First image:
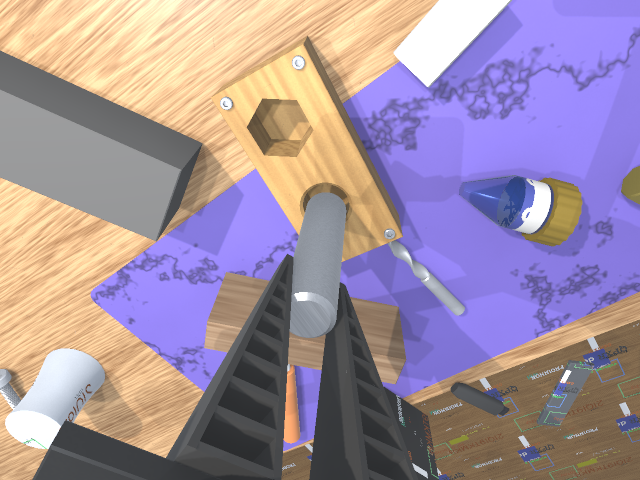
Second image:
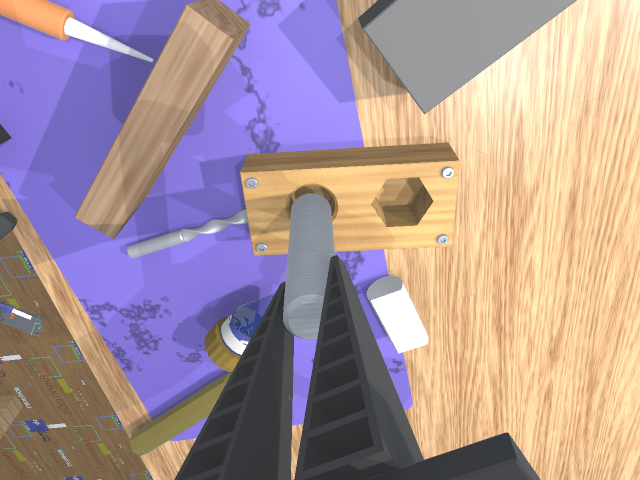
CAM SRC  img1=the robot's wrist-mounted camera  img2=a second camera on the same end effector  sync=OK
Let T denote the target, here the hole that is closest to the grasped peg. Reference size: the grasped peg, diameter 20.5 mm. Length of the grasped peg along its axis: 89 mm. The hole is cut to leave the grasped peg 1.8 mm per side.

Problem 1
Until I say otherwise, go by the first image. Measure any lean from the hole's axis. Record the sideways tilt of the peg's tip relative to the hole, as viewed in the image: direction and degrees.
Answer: Right, 2.3°
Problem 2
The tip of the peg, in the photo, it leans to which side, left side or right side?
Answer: right
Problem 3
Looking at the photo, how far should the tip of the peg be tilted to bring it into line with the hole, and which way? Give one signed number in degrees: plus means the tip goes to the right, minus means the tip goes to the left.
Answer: -2.3°
